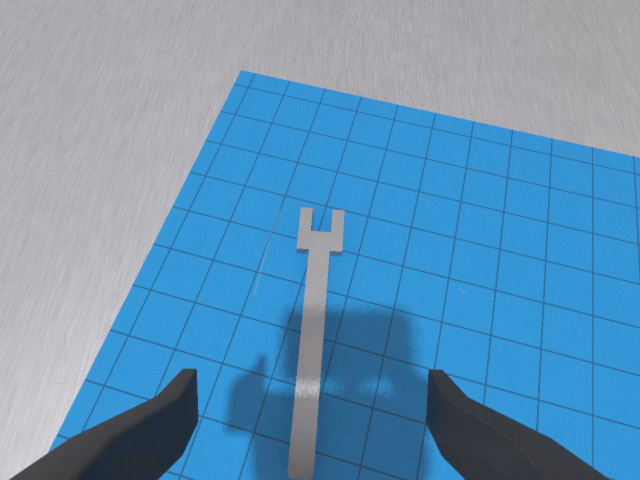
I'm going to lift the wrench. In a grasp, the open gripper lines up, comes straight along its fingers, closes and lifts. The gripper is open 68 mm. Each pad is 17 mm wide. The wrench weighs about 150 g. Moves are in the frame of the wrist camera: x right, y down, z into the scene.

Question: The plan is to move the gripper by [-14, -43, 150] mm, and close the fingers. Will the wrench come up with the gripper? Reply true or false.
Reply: true
